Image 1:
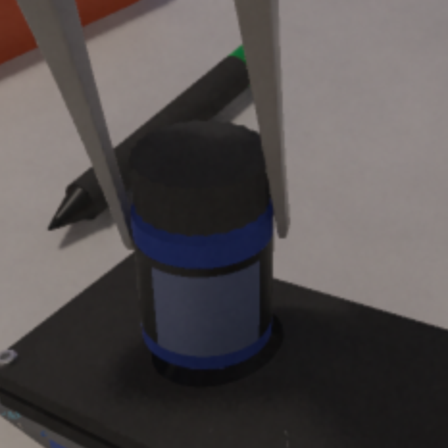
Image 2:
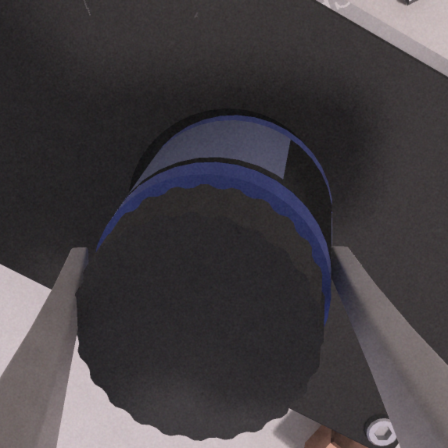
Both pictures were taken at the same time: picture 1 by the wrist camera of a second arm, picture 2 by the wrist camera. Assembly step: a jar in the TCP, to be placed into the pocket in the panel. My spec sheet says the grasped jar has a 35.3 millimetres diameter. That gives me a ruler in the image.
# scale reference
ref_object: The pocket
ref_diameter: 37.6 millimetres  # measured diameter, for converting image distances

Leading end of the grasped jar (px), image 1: (207, 333)
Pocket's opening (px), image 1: (216, 342)
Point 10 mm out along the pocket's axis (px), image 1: (209, 313)
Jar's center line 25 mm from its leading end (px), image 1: (204, 255)
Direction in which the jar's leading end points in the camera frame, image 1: [0.05, 0.70, 0.71]
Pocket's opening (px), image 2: (225, 205)
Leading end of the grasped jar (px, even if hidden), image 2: (235, 205)
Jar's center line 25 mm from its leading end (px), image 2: (220, 254)
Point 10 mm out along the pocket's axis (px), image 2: (229, 222)
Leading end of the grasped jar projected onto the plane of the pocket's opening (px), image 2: (234, 198)
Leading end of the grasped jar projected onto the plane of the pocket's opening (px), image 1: (210, 346)
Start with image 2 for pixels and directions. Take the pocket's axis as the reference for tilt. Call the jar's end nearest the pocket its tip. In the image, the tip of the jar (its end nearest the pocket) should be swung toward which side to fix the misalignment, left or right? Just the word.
left
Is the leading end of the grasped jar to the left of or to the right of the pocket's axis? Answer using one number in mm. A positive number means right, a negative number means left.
1.8
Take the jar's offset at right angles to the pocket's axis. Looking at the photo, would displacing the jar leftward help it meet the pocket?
Yes
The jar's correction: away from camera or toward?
Away from the camera.
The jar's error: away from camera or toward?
Toward the camera.
